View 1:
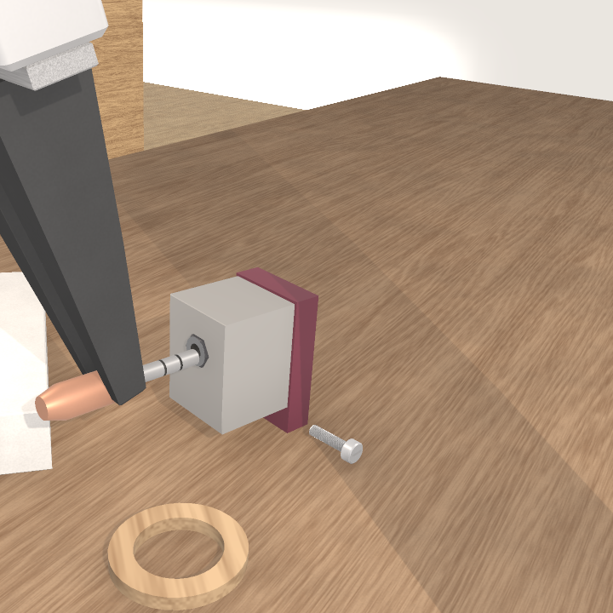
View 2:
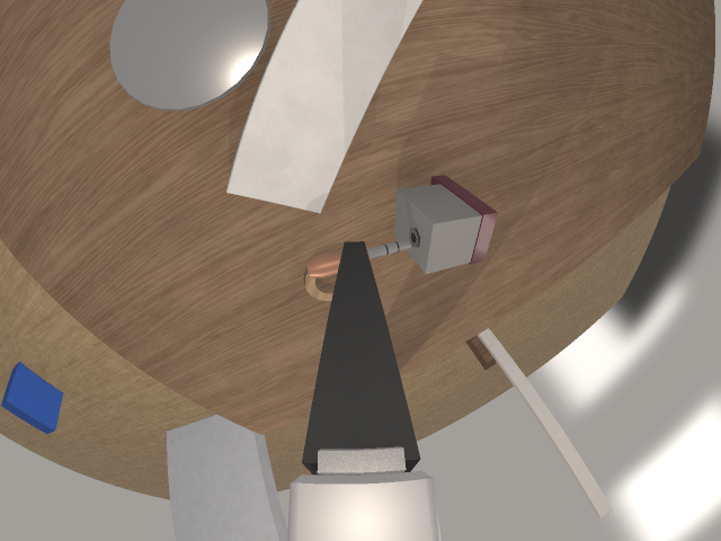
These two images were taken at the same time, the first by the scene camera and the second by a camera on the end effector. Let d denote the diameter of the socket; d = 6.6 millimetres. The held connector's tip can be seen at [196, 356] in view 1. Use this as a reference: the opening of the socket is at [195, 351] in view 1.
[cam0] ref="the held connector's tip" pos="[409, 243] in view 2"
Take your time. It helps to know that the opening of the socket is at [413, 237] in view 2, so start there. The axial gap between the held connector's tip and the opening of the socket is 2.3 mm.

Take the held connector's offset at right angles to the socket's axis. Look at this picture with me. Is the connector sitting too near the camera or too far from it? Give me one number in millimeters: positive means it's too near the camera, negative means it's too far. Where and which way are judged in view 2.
-2 mm
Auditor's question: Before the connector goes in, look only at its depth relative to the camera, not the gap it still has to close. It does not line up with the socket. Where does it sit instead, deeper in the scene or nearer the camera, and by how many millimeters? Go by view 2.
Deeper in the scene, 2 mm
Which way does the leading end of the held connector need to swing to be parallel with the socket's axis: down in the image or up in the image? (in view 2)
down
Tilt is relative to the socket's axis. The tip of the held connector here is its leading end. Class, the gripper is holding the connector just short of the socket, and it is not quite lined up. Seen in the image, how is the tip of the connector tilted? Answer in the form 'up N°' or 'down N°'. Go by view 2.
up 2°
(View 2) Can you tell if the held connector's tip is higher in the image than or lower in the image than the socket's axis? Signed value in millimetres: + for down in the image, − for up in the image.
3
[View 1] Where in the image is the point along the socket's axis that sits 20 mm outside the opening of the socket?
[153, 365]
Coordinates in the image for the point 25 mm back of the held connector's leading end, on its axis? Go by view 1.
[143, 374]
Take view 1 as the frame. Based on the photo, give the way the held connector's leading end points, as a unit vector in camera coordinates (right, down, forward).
[0.69, -0.22, 0.68]
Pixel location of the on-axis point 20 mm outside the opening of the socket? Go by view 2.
[384, 243]
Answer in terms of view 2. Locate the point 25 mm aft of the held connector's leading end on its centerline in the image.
[373, 252]
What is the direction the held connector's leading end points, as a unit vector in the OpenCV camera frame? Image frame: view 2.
[0.94, -0.26, 0.24]
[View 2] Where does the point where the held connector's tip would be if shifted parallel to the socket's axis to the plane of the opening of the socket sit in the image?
[413, 242]
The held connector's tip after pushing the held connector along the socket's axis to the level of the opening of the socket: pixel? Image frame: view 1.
[200, 354]
